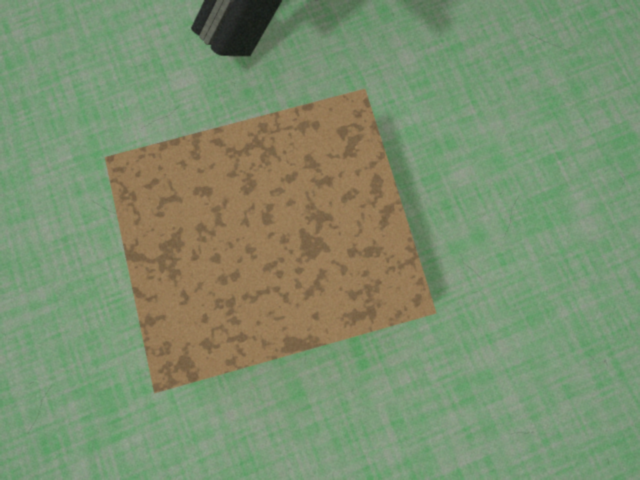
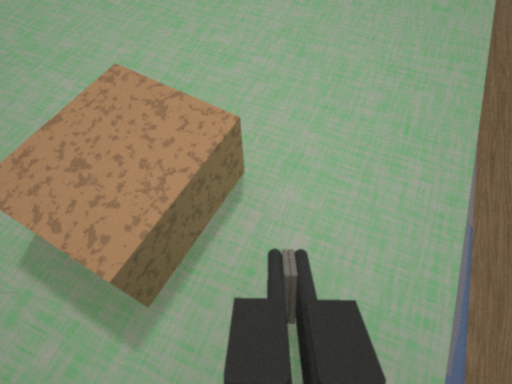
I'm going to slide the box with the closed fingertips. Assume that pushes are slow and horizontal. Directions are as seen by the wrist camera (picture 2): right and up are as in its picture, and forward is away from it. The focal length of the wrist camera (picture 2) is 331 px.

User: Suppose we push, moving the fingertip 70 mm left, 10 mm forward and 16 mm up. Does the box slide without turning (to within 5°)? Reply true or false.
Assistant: false
